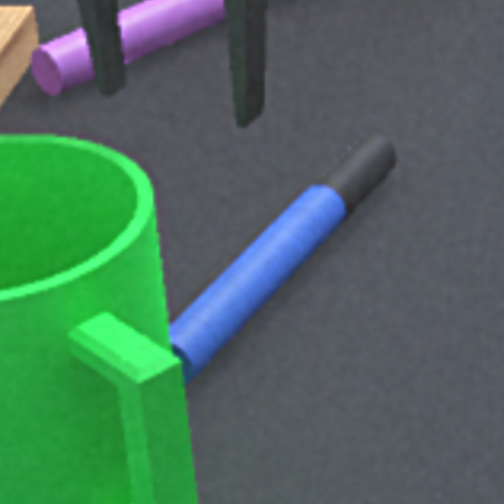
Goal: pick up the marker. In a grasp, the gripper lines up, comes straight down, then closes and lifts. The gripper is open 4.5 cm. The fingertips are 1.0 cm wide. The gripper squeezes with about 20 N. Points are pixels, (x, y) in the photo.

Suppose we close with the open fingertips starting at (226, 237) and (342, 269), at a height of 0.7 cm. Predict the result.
It's held firmly, and lifts cleanly.
